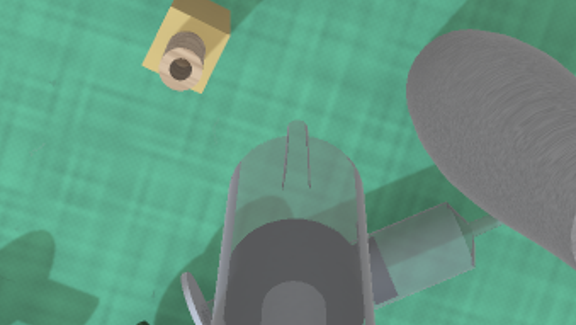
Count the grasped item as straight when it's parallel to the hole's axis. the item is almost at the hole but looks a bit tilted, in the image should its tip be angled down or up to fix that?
its tip should be angled down.
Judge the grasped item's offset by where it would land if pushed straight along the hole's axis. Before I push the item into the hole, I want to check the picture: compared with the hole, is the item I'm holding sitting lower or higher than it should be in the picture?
lower
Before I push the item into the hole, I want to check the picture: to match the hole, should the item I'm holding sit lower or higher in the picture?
higher
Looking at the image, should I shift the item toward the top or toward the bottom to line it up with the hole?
Shift it toward the top of the image.
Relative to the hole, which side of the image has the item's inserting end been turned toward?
Right
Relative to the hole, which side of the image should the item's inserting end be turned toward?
Left
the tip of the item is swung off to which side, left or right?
right
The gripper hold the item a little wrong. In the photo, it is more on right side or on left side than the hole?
Right side
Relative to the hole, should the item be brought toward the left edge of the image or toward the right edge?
It should be brought toward the left edge.
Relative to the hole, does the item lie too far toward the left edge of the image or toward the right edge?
It lies too far toward the right edge.
